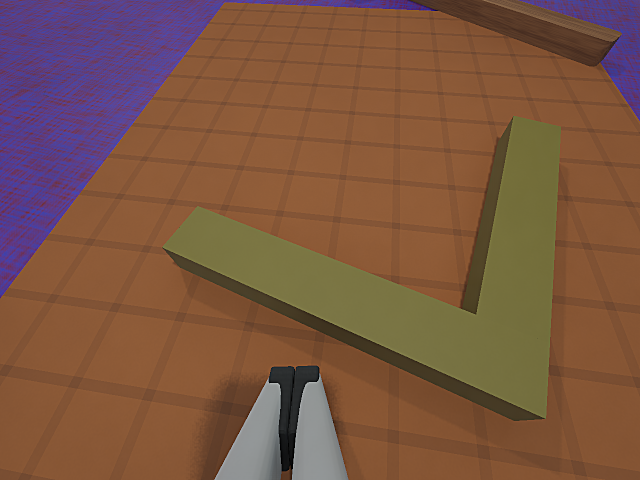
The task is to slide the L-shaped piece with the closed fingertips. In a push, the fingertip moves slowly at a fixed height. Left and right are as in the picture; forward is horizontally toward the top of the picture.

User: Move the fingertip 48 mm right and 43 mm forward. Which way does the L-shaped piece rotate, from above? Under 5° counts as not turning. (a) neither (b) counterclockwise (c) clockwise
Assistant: a
